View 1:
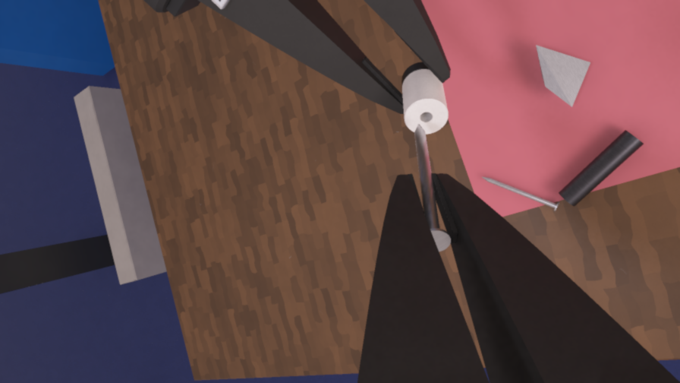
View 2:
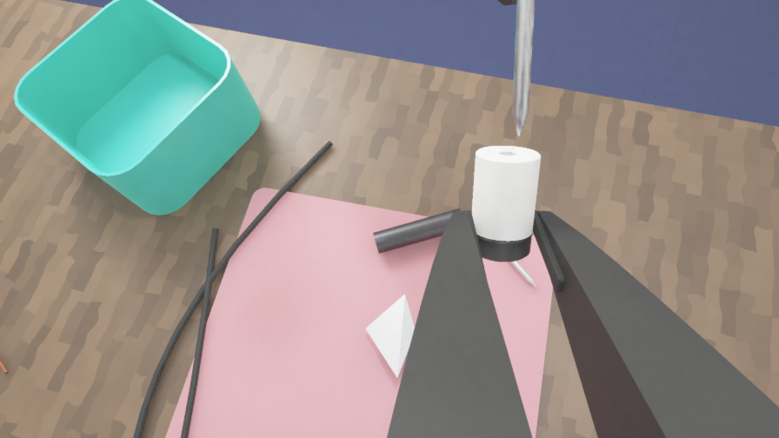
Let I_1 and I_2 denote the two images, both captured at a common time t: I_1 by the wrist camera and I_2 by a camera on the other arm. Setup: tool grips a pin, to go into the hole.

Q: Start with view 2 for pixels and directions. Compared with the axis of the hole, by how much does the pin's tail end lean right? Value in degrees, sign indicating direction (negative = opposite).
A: -3
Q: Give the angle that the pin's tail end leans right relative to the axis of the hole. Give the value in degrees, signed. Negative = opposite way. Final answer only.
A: -3
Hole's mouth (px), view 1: (426, 117)
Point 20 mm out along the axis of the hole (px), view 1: (429, 145)
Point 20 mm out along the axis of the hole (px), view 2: (514, 86)
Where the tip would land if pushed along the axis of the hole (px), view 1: (417, 116)
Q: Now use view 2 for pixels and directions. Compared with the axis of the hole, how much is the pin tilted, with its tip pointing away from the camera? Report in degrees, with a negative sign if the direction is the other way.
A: 4
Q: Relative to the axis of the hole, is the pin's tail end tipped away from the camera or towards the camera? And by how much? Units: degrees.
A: Towards, 4°
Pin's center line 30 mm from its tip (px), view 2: (524, 28)
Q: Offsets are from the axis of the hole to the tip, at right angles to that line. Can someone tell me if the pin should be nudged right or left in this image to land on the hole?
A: It should be nudged left.
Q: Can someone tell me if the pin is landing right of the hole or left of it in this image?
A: It's landing right of it.
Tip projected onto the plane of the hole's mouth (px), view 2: (517, 155)
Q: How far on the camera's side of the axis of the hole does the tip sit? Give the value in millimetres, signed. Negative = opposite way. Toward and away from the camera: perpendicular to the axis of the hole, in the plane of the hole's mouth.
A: 3
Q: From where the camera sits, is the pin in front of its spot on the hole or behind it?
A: in front
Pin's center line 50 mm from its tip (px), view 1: (428, 199)
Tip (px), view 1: (418, 124)
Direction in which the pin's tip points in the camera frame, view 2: [0.06, 0.90, 0.42]
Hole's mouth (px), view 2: (508, 153)
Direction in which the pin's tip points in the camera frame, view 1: [0.06, -0.65, 0.76]
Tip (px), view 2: (519, 135)
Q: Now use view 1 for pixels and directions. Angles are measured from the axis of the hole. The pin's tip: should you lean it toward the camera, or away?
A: toward
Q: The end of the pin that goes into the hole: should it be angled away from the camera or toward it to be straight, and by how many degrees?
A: Toward the camera, 5°
